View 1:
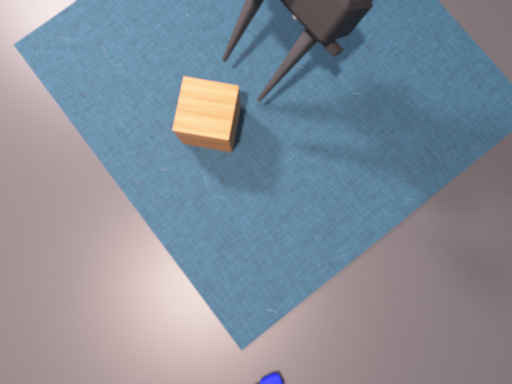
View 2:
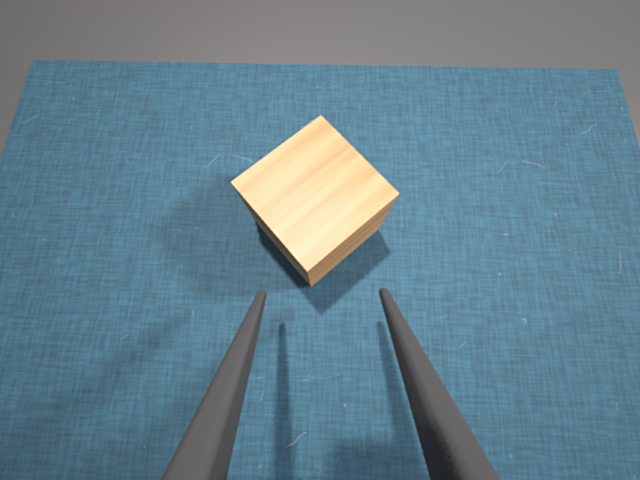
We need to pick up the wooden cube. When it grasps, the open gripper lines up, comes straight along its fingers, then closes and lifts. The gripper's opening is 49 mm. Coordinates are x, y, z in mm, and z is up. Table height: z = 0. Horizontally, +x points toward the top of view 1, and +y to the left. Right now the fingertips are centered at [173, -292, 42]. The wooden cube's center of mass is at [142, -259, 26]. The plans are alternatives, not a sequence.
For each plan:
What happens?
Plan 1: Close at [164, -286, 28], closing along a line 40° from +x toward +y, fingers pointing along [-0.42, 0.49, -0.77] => It slips out as the fingers close.
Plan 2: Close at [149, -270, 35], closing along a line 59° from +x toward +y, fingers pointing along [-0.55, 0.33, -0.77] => A finger hits the wooden cube on the way in.
